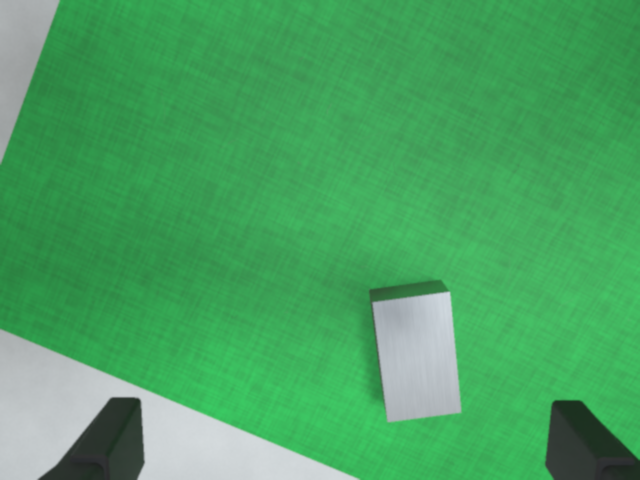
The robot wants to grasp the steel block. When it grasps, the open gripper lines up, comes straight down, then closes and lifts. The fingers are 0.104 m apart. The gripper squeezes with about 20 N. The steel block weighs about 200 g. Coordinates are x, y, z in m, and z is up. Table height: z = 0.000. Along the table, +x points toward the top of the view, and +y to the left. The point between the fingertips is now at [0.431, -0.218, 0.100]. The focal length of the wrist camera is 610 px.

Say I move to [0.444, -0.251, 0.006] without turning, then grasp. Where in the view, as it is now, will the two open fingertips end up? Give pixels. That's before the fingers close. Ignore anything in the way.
[286, 278] and [544, 280]

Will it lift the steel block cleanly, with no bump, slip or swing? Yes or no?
Yes

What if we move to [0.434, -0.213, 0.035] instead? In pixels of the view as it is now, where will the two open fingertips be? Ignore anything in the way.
[179, 327] and [468, 329]

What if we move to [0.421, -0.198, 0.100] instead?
[71, 465] and [471, 467]

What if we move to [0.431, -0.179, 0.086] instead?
[17, 406] and [391, 408]

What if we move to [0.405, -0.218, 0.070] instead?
[174, 457] and [505, 458]
